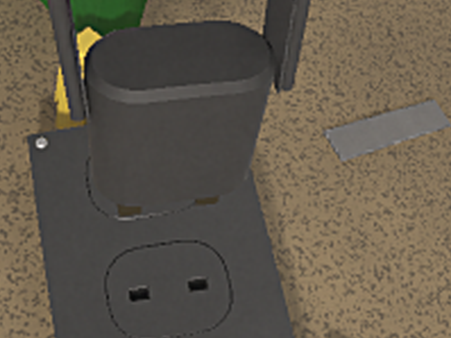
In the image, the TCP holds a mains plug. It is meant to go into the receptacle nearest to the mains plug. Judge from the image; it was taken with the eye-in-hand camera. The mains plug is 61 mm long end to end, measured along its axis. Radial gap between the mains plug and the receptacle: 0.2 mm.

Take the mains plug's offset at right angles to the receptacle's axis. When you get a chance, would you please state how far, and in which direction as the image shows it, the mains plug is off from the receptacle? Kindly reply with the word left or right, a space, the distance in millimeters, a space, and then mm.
left 3.7 mm
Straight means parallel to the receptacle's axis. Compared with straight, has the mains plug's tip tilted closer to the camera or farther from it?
Closer to the camera.
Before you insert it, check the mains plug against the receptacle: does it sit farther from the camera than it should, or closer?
Farther
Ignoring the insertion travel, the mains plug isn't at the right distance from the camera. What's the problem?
It's too far from the camera.
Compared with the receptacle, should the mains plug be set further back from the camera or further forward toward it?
Further forward
